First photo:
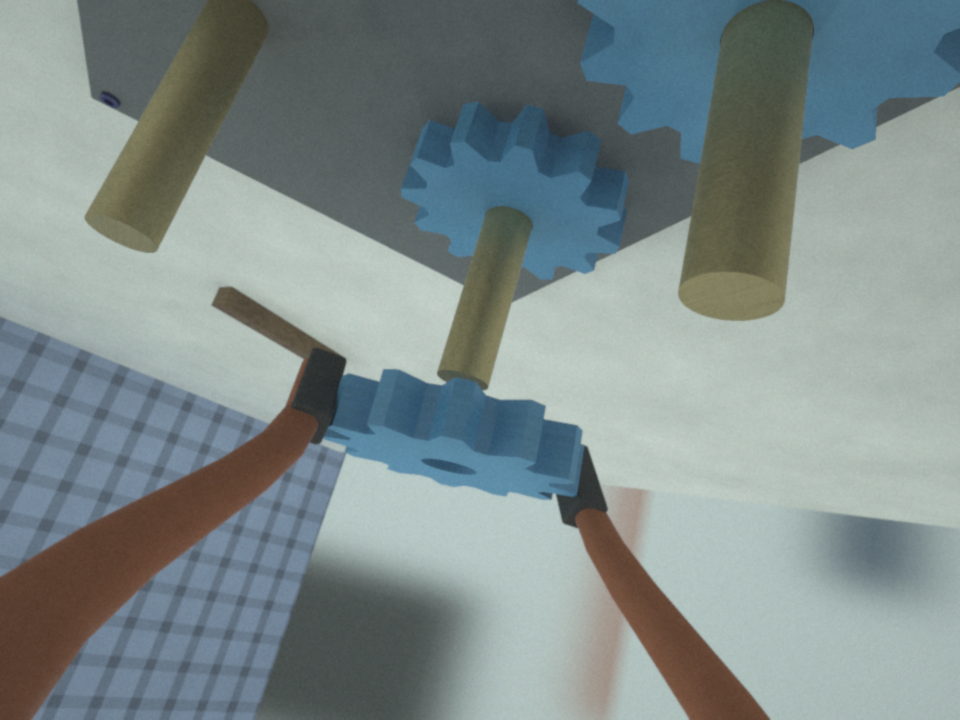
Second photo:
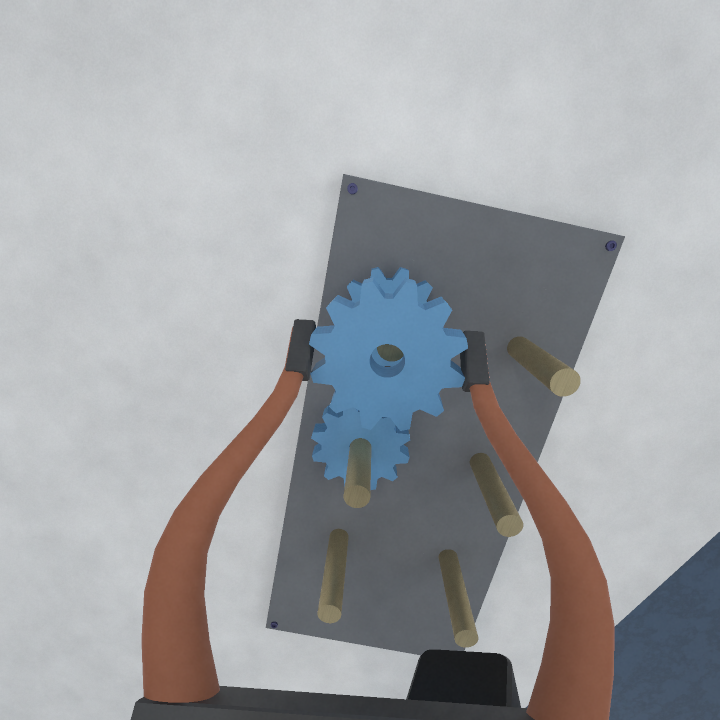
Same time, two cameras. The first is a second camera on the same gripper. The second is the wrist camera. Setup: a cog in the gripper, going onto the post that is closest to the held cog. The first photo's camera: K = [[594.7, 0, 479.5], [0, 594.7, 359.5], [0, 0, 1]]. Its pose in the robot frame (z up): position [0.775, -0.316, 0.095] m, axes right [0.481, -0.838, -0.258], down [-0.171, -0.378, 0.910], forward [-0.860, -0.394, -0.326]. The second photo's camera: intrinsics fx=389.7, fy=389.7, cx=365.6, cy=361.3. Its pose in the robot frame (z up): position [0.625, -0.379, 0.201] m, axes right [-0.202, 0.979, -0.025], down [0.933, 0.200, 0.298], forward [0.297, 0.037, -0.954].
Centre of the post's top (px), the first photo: x=462, y=380
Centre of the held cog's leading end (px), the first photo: x=460, y=418
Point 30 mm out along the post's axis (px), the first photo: x=422, y=519
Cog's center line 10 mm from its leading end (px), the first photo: x=449, y=464
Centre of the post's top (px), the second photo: x=392, y=347
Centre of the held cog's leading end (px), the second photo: x=387, y=351
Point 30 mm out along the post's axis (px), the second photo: x=395, y=372
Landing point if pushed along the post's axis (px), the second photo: x=387, y=345
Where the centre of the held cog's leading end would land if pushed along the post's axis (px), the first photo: x=469, y=384
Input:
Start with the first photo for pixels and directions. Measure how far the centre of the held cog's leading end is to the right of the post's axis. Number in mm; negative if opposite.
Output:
1.8
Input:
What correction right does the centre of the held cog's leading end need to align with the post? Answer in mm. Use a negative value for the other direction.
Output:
-1.8
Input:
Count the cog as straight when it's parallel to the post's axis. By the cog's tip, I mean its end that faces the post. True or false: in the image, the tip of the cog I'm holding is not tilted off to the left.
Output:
False
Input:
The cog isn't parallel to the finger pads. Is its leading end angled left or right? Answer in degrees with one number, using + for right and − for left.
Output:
-2
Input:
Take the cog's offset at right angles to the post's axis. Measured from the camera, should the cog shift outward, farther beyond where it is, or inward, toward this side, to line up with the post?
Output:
Inward
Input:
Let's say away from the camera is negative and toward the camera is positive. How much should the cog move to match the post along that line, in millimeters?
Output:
+0.9 mm
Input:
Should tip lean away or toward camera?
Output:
toward
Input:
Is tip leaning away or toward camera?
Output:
away
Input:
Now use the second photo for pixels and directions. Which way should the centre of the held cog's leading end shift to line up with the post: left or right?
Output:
Right
